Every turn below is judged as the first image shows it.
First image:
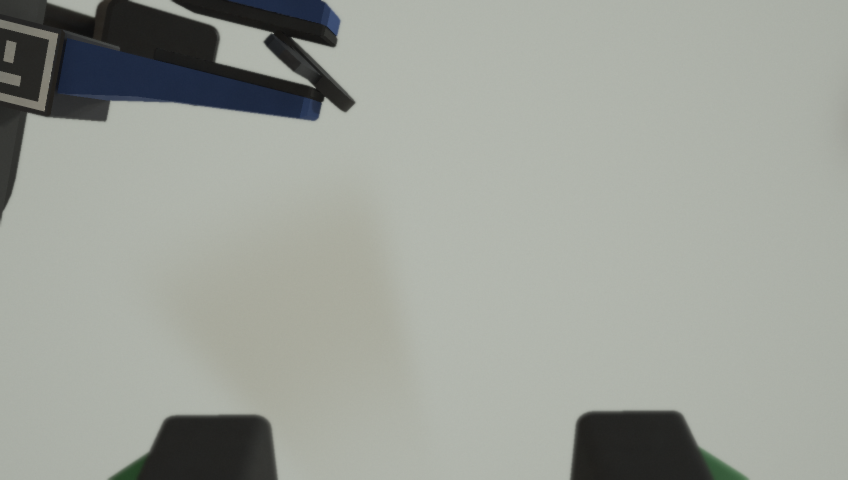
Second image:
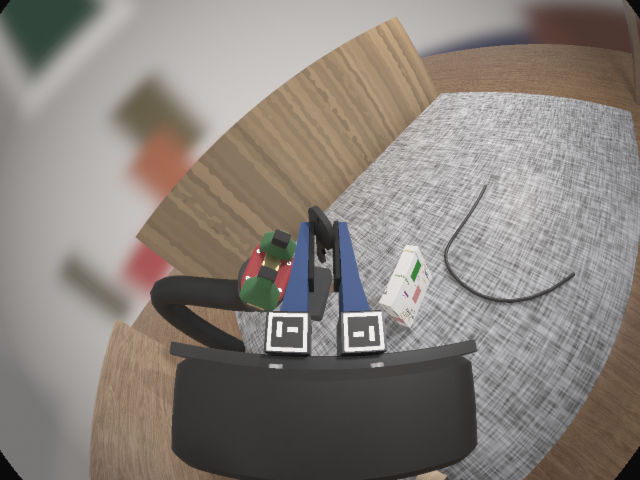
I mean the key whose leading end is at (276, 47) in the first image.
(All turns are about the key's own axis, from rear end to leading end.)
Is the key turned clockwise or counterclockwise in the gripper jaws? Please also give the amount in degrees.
Clockwise, 31°
